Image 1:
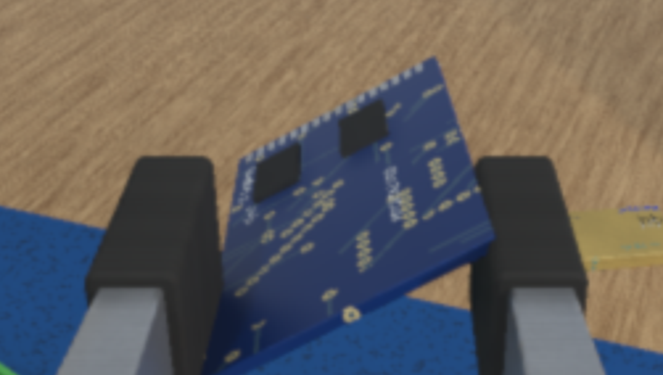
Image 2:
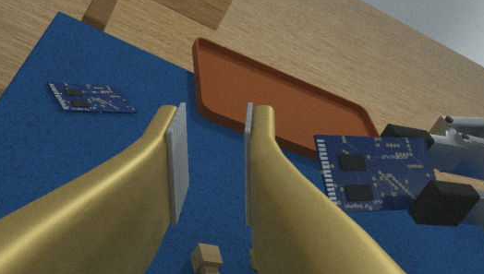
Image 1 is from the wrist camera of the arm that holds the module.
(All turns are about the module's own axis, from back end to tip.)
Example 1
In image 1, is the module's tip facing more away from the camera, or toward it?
Away

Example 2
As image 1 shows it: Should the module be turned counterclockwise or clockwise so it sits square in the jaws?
Clockwise

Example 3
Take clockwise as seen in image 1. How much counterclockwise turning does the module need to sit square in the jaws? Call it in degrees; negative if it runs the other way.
-28

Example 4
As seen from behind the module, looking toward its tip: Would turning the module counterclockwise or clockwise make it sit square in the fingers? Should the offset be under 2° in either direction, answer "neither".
Clockwise

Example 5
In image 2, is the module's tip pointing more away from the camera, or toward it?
Toward
